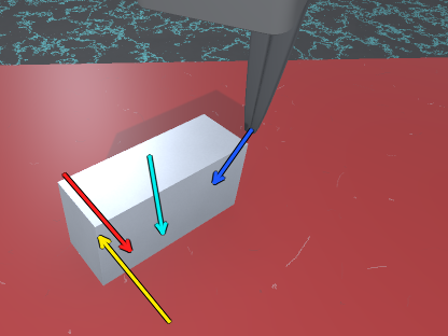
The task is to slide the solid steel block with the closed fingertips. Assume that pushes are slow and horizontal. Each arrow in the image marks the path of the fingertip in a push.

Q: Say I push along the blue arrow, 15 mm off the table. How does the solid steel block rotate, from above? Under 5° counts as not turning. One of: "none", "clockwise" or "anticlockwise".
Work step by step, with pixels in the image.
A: The push goes from (251, 130) to (214, 182).
In the image, it goes mostly down.
The center of mass is at (156, 194). Projected to the push's height, it's at (156, 200).
The push's line passes right of the center of mass.
Pushing down, right of the center of mass, turns it clockwise.
Answer: clockwise
